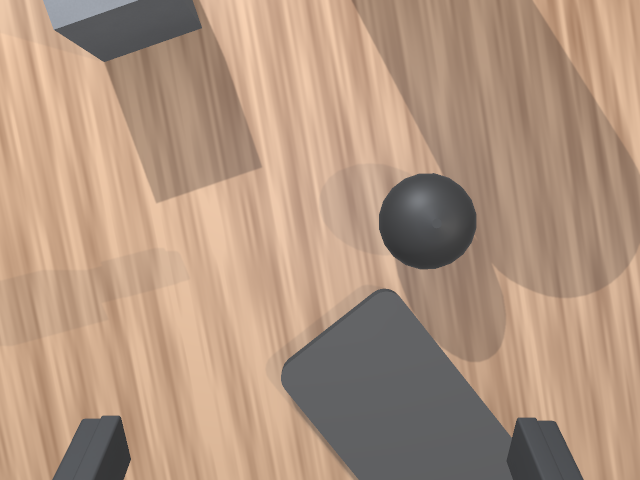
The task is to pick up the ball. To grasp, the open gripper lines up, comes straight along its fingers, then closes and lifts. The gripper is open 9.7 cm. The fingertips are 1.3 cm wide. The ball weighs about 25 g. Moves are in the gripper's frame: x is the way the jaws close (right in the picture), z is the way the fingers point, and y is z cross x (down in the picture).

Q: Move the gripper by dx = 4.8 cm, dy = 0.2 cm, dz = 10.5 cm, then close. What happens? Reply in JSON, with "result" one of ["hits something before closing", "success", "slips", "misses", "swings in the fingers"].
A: {"result": "slips"}

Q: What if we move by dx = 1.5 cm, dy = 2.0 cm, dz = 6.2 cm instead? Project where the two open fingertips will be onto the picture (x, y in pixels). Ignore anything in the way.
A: [230, 340] and [492, 341]

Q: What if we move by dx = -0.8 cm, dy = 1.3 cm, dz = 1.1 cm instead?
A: [117, 437] and [461, 439]

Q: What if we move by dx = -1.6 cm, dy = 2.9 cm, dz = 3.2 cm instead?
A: [124, 419] and [418, 420]

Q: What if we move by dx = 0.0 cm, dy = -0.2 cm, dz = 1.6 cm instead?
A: [143, 384] and [494, 385]

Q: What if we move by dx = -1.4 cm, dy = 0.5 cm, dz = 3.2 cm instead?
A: [117, 364] and [432, 365]
